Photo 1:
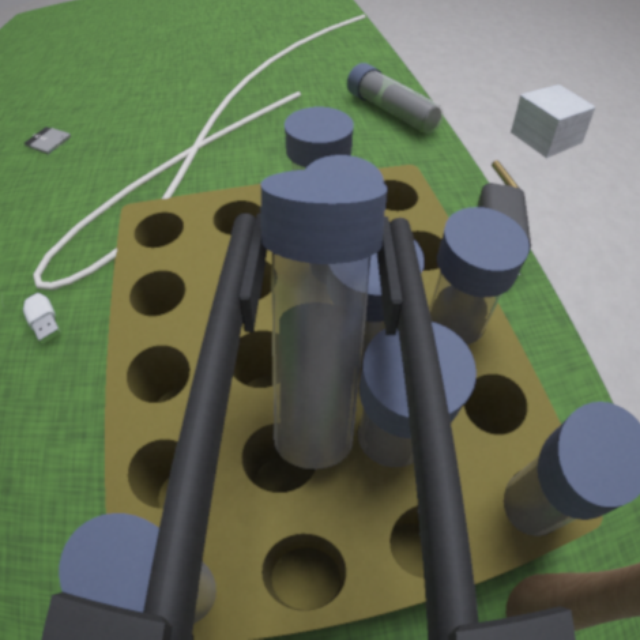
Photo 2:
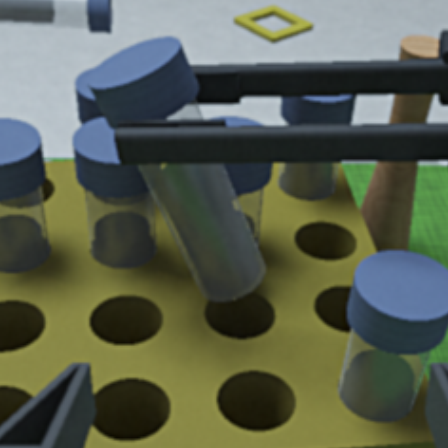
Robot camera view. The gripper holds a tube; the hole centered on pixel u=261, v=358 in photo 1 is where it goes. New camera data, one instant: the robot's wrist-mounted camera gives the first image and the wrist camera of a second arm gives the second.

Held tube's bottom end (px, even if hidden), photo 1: [313, 442]
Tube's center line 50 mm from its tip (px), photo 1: [319, 309]
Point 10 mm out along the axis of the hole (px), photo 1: [258, 343]
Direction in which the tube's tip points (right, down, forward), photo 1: [-0.03, 0.93, 0.36]
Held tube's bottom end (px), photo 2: [233, 280]
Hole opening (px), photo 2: [126, 319]
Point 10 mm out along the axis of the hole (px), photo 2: [125, 297]
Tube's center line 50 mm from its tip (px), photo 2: [179, 160]
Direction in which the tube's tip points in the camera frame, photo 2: [0.32, 0.71, 0.62]
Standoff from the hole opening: 5.6 mm
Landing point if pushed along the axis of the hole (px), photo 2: [233, 292]
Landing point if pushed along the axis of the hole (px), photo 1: [313, 447]
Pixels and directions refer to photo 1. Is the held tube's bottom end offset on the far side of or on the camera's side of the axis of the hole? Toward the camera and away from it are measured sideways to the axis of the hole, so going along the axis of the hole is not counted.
Camera's side
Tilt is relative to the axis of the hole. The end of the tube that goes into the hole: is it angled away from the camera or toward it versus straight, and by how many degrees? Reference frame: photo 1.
Toward the camera, 23°
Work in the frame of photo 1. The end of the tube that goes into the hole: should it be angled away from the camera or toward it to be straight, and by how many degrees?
Away from the camera, 23°
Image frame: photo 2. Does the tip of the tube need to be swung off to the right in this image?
No.
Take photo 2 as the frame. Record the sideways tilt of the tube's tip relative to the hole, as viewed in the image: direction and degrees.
Right, 23°
